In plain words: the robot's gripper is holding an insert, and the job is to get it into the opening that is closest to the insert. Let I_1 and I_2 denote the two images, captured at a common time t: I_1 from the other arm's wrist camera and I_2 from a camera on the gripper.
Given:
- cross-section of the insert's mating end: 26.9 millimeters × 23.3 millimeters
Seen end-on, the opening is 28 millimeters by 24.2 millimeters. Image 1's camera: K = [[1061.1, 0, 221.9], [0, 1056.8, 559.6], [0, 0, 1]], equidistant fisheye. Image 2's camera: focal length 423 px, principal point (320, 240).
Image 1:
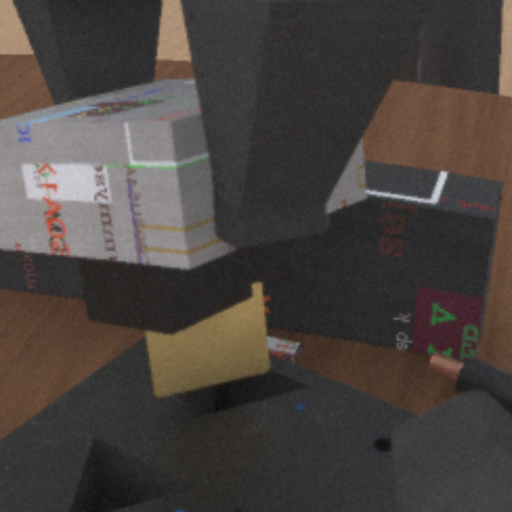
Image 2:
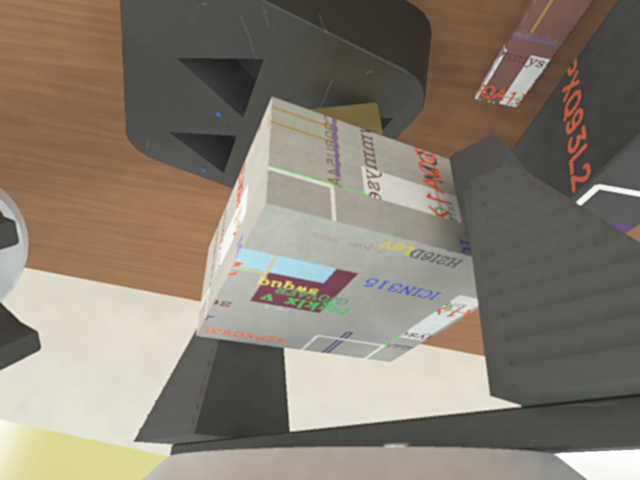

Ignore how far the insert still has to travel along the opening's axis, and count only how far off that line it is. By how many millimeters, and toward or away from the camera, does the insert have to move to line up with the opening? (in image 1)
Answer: 2.8 mm away from the camera.
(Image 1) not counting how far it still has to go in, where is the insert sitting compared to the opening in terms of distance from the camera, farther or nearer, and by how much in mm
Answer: nearer, 2.8 mm
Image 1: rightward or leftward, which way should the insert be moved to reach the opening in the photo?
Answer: rightward
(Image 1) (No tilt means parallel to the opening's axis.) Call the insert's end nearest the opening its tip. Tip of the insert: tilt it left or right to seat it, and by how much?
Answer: Left by 5°
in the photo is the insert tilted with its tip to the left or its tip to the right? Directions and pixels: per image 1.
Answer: right
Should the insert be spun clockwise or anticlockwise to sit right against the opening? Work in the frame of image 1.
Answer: anticlockwise
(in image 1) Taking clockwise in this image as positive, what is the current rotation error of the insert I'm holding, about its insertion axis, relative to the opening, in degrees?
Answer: +2°
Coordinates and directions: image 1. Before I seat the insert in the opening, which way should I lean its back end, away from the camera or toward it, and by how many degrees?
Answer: Toward the camera, by 14 degrees.
